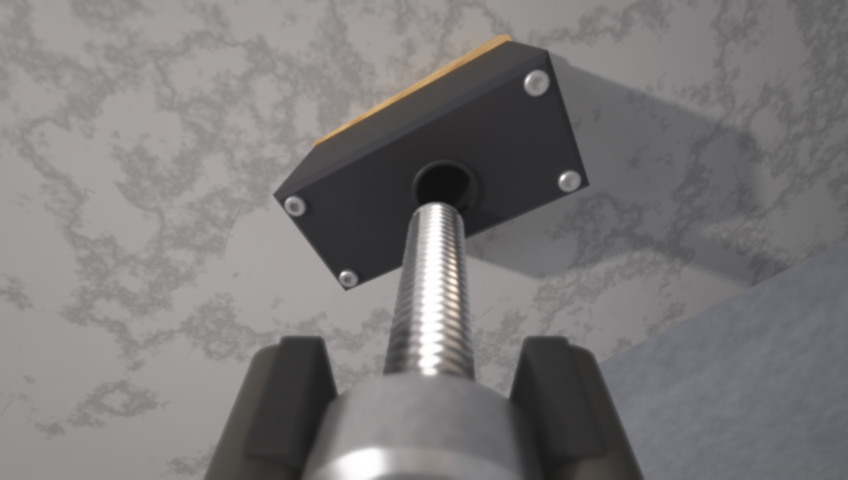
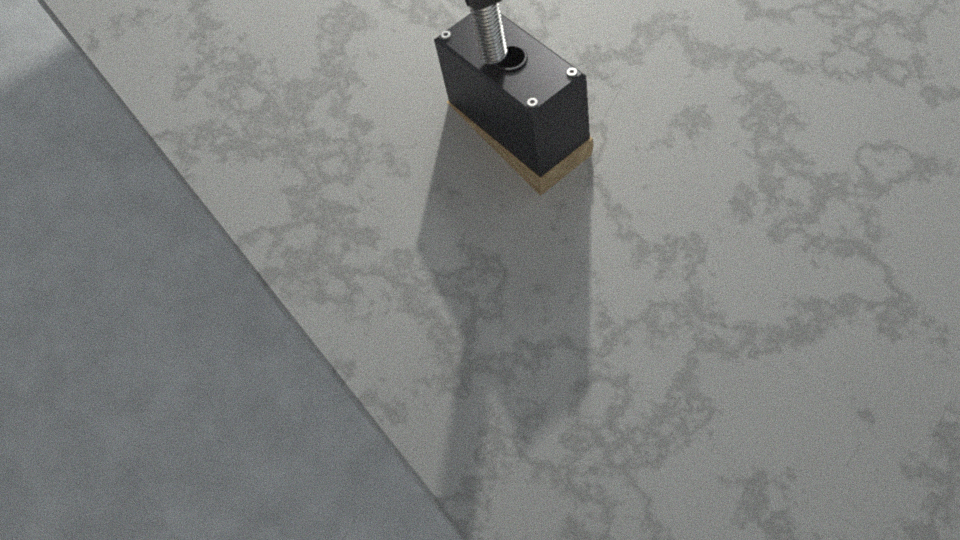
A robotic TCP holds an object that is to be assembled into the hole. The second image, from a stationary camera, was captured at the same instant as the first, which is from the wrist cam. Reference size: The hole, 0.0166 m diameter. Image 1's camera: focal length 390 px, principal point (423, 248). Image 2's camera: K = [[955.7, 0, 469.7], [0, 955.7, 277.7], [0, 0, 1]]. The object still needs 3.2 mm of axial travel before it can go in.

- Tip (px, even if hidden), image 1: (436, 225)
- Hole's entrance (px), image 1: (445, 192)
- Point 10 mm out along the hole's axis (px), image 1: (446, 207)
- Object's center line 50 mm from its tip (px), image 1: (430, 350)
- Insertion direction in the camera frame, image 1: [0.00, -0.51, 0.86]
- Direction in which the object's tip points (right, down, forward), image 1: [0.05, -0.51, 0.86]
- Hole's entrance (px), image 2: (510, 57)
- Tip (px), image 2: (493, 54)
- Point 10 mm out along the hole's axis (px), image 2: (508, 44)
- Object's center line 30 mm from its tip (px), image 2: (485, 12)
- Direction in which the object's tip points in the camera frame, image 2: [0.16, 0.55, 0.82]
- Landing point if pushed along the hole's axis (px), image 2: (493, 58)
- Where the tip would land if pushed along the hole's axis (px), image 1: (436, 221)

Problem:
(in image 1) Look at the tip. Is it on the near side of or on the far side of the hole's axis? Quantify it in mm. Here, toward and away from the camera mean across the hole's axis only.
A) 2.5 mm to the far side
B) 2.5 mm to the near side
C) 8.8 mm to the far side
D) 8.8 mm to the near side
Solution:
C

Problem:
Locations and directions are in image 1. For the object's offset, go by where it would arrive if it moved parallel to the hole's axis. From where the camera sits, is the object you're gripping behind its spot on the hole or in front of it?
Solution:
Behind

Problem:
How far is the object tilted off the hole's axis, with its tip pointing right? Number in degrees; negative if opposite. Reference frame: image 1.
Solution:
+3.0

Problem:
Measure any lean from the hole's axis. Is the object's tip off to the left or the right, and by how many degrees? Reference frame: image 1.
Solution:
The right, 3.0°
